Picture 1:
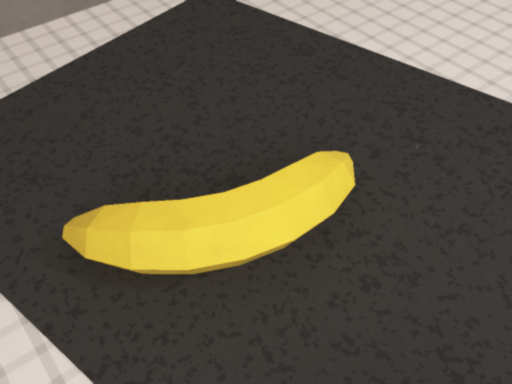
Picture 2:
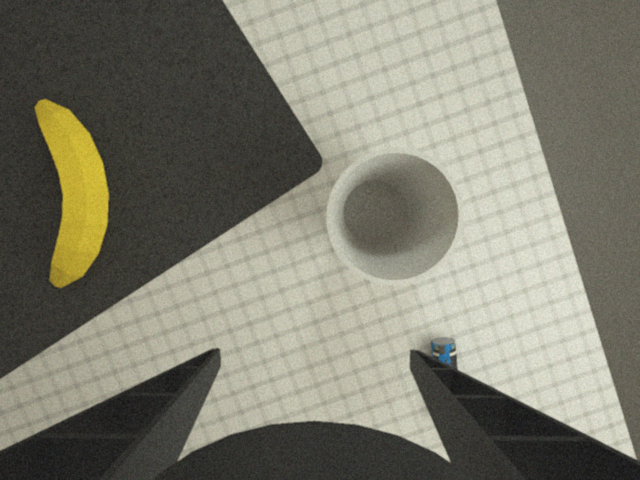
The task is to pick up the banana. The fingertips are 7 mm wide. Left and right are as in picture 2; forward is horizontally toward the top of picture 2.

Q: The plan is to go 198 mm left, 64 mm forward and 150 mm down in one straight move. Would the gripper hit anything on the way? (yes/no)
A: no
